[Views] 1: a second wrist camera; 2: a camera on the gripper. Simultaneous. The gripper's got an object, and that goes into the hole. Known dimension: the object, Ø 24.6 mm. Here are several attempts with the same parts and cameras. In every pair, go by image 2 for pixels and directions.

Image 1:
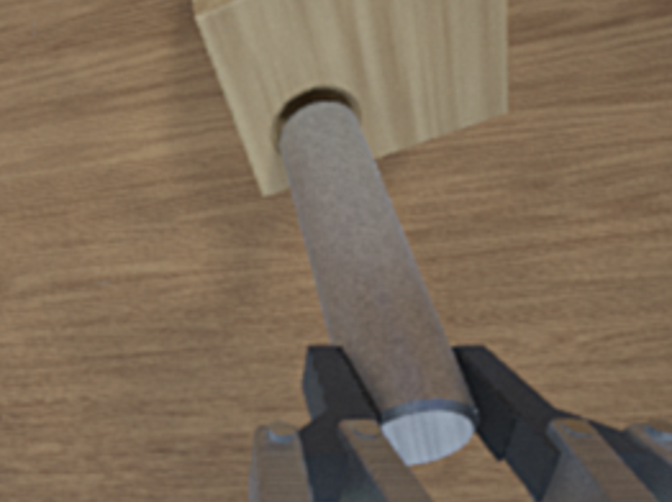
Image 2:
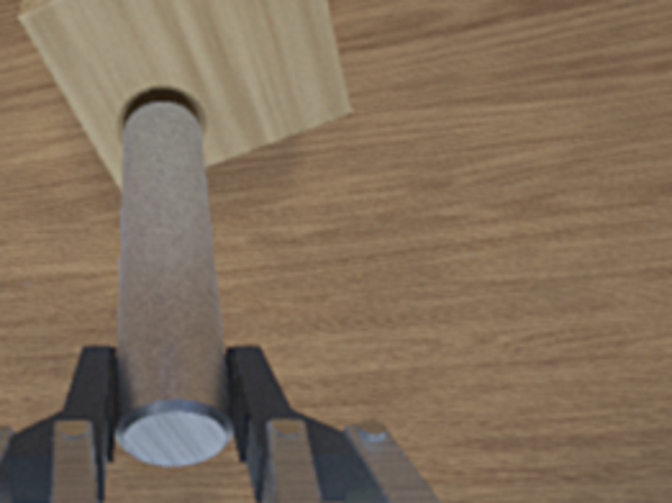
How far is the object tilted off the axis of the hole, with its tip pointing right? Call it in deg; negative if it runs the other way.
0
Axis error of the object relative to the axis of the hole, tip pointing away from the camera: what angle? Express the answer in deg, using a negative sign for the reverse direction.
0
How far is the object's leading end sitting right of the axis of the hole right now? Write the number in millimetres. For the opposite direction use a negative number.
0
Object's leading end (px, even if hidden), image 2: (161, 134)
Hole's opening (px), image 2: (161, 127)

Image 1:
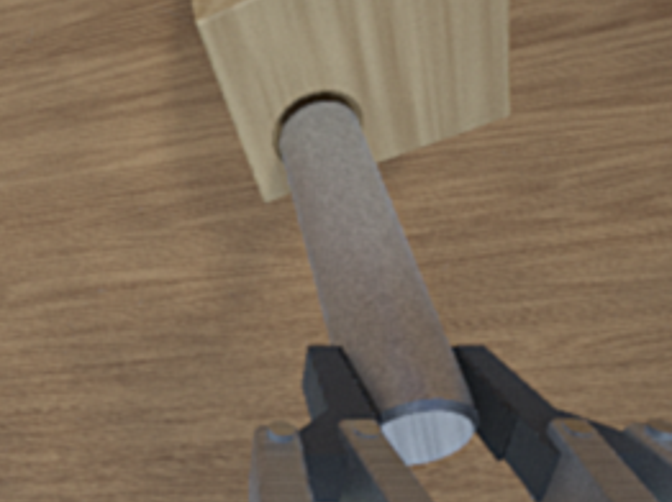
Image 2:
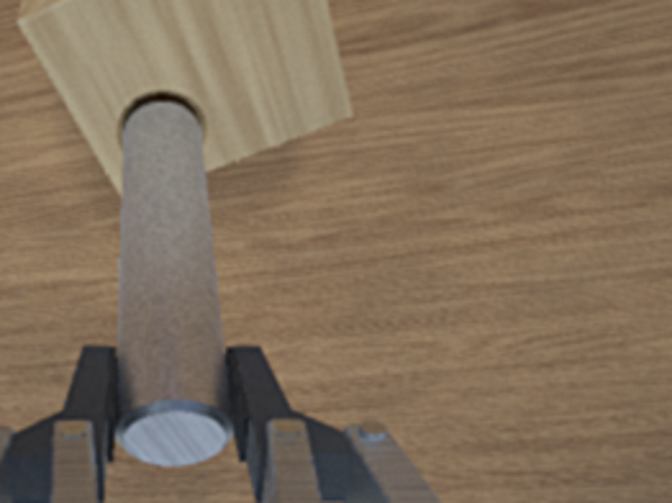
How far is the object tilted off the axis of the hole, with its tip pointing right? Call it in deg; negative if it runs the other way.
1
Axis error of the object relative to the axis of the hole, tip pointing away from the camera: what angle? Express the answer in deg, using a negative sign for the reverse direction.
-1
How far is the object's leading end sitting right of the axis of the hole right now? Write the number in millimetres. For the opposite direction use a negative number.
0
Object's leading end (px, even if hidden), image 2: (161, 134)
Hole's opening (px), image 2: (161, 132)

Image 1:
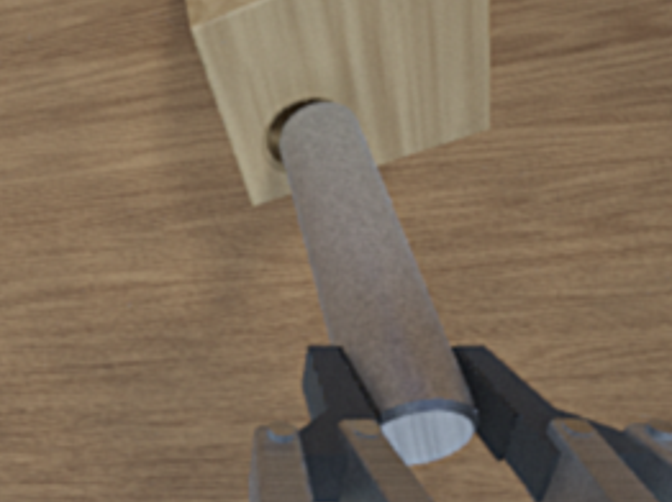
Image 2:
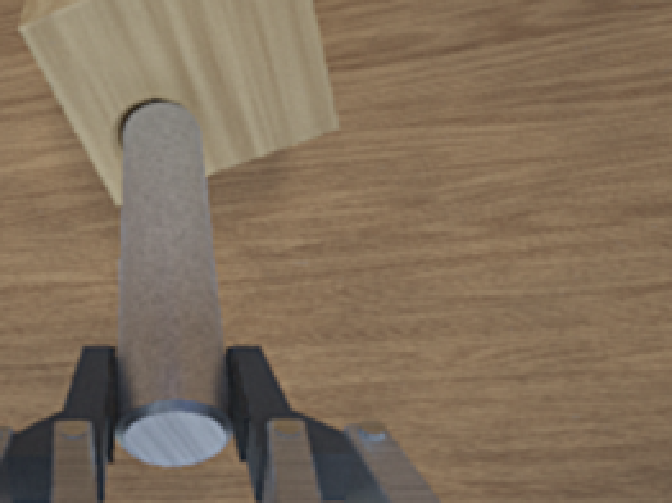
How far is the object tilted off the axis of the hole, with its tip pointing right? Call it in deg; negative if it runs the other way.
1
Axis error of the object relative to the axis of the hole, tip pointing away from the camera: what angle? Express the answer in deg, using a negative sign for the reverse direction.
-1
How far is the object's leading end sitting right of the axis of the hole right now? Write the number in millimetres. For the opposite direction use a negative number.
2
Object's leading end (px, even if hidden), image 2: (161, 134)
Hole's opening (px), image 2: (155, 138)

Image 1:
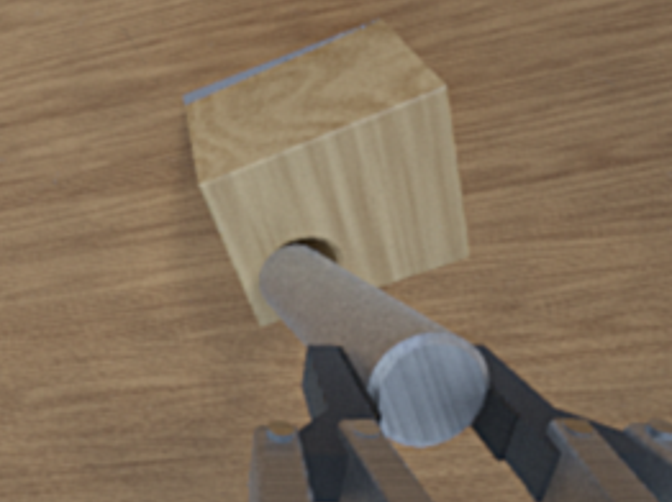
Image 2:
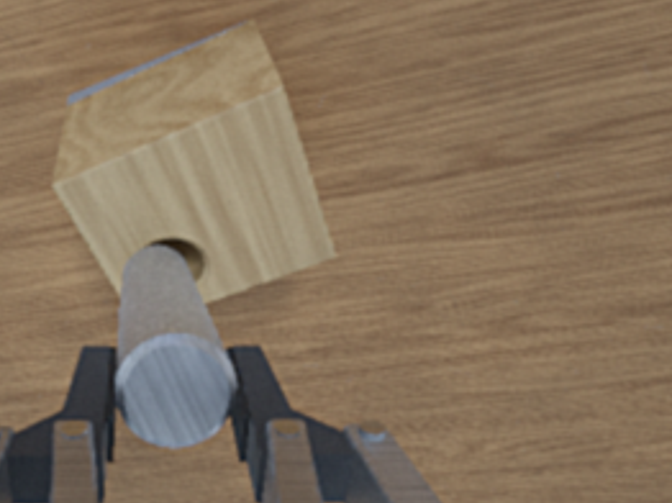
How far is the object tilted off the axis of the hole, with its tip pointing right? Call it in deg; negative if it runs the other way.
-2
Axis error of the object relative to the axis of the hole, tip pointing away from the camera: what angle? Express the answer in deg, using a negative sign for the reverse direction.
24
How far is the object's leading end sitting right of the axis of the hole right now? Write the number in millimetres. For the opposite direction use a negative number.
-6
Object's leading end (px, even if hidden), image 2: (155, 278)
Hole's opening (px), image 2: (171, 269)
